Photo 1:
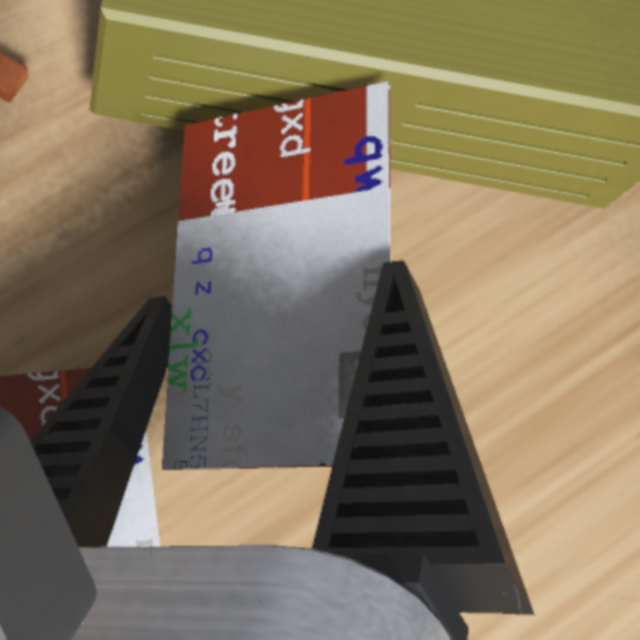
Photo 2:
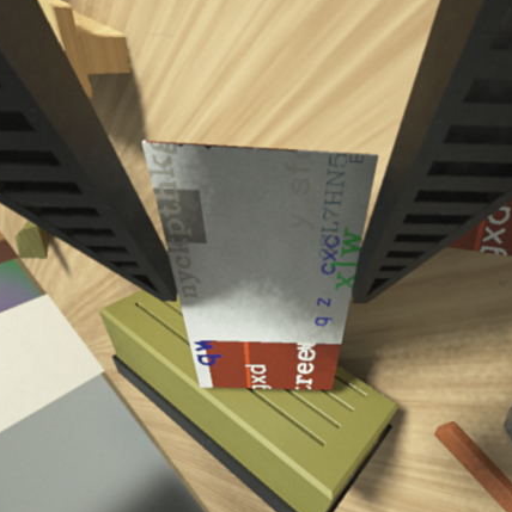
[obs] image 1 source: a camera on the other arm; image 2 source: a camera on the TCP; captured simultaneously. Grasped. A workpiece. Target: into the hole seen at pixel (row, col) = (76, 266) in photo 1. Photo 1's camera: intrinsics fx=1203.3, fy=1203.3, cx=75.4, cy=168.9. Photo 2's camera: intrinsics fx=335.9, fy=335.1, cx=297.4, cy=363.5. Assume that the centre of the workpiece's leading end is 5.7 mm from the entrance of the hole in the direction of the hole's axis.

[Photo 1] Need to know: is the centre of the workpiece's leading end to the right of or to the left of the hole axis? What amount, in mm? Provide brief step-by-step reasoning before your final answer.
Leading end at (281, 104), hole at (266, 76)
Gap along the axis ≈ 5.7 mm
Pushed straight in, it lands at (284, 83)
Its miss has a component of 18.5 px to the right
Scale that way ≈ 4.2 px/mm
Offset = 18.5 / 4.2 = 4.4 mm
Answer: 4.4 mm right

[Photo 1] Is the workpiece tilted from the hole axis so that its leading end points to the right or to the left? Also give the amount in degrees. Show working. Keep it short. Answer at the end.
Leading end at (281, 104)
50 mm back along its center line: (275, 304)
If it were straight, that would be at (255, 302)
The difference has a component of 19.7 px to the right
At about 4.54 px/mm, that's 19.7 / 4.54 = 4.3 mm
Its rear end leans asin(4.3 / 50) = 5° that way, so its leading end points to the left
Answer: 5° left

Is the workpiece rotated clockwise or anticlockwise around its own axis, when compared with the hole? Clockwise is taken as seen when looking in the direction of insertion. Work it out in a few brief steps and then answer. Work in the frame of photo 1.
Across its leading end, its midline runs from (190, 124) to (383, 82)
Matched to the hole, that would run from (175, 93) to (388, 116)
So it's rolled about 39° anticlockwise
Answer: Anticlockwise

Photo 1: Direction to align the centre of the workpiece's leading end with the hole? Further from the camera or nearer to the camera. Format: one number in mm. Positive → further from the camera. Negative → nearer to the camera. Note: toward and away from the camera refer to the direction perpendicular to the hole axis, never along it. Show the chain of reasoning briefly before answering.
Photo 1: leading end at (281, 104), hole at (266, 76)
Photo 2: leading end at (266, 387), hole at (271, 404)
Let g be the gap along the axis, d the offset away from photo 1's camera, and s the offset to the right in photo 1
s ≈ 4.4 mm
In photo 1 it looks 6.2 mm out along the axis: 0.88 g + 0.48 d = 6.2
In photo 2 it looks -2.7 mm across the axis (right is positive): 0.47 d - 0.88 s = -2.7
Solving: g = 5.7 mm, d = 2.5 mm
Answer: -2.5
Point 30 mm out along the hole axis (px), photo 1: (251, 190)
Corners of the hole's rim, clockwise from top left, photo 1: (157, 54), (378, 95), (376, 98), (156, 58)
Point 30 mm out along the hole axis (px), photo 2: (277, 357)
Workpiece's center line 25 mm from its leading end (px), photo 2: (266, 343)
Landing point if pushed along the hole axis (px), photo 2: (266, 395)

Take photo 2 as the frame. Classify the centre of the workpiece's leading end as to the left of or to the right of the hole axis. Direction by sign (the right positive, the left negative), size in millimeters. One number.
-2.7

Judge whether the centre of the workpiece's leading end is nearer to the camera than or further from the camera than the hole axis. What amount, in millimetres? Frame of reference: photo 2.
4.3 mm further

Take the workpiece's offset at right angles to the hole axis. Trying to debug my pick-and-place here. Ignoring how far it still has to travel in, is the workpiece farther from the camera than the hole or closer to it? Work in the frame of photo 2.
Farther
